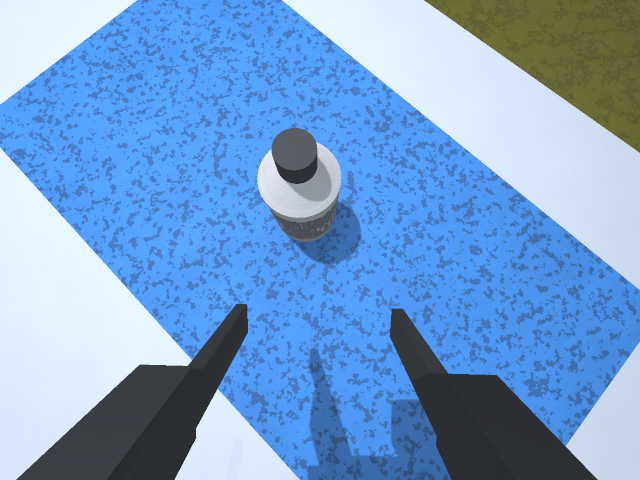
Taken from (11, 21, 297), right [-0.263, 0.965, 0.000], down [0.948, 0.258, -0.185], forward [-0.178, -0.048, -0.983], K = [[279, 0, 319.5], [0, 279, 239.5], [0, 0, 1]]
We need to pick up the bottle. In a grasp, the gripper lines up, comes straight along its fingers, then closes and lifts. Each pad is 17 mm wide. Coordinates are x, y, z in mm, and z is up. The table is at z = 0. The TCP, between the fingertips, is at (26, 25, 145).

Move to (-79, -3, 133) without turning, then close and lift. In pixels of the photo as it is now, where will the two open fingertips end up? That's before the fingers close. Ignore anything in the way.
(262, 142) and (379, 145)

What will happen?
It's held firmly, and lifts cleanly.

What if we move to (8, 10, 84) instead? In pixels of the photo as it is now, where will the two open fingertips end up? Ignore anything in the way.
(257, 282) and (355, 285)

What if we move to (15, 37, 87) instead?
(288, 301) and (389, 304)
